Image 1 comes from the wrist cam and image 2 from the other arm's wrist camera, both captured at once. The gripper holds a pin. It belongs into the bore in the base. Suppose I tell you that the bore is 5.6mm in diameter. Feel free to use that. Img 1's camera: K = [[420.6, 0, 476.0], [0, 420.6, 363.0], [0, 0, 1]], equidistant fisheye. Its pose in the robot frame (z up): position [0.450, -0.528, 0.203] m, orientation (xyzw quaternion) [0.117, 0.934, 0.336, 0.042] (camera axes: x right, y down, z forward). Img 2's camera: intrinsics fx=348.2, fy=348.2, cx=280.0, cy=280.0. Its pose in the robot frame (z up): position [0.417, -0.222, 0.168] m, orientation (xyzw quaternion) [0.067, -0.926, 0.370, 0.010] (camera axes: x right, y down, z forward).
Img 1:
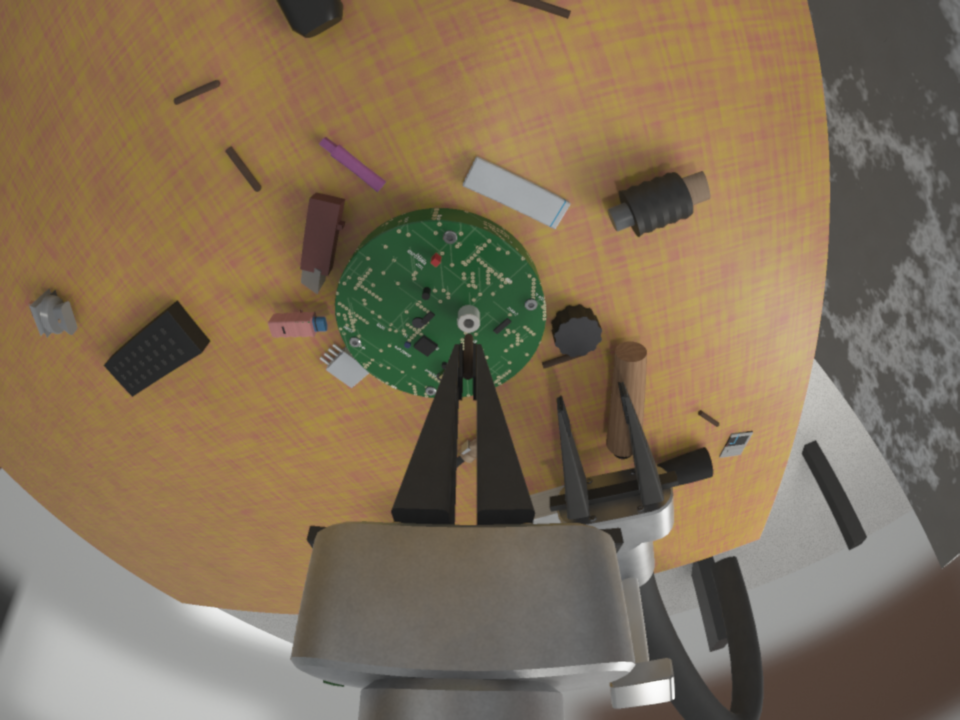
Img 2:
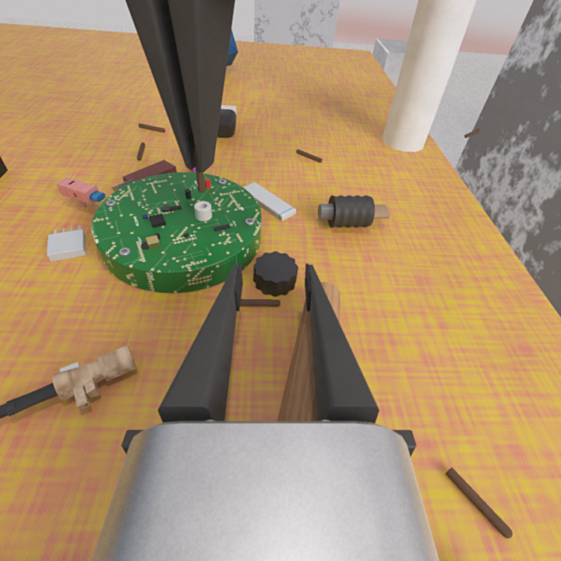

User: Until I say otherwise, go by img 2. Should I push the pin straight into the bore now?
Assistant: Yes. It's lined up and straight, so guide it straight in.
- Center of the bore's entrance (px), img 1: (468, 323)
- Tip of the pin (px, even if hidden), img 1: (468, 335)
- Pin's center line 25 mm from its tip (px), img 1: (468, 368)
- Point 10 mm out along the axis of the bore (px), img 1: (468, 335)
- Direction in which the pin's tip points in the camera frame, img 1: [0.00, -0.64, 0.77]
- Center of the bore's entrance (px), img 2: (202, 205)
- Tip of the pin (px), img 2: (201, 192)
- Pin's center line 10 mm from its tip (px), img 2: (200, 178)
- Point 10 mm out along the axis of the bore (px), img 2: (201, 192)
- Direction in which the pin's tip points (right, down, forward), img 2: [-0.07, 0.68, 0.73]
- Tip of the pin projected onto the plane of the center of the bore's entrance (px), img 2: (203, 205)
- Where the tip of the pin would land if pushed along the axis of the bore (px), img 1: (469, 323)
